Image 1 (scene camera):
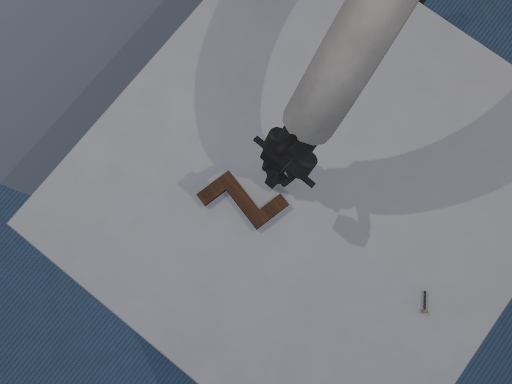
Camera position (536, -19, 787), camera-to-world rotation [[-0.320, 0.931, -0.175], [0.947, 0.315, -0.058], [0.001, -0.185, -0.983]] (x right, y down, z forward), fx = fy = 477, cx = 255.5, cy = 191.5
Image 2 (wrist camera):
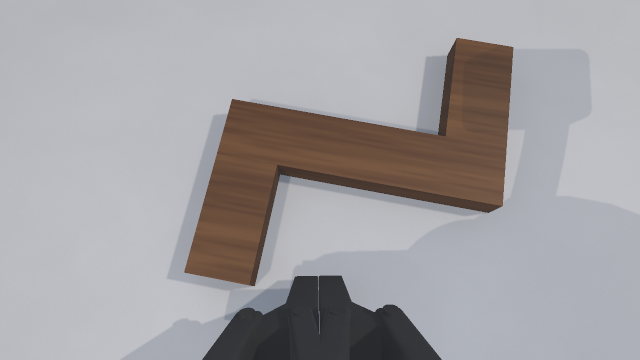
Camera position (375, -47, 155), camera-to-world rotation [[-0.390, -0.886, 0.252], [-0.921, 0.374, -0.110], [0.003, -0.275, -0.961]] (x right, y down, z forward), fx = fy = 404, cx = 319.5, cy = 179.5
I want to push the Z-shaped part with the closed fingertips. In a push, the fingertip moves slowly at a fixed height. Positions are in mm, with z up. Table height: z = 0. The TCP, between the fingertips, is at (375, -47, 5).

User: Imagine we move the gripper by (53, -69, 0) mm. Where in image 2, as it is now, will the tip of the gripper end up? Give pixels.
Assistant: (422, 103)

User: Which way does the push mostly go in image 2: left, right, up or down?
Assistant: up

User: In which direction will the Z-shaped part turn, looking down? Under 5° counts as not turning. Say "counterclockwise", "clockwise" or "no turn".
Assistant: counterclockwise
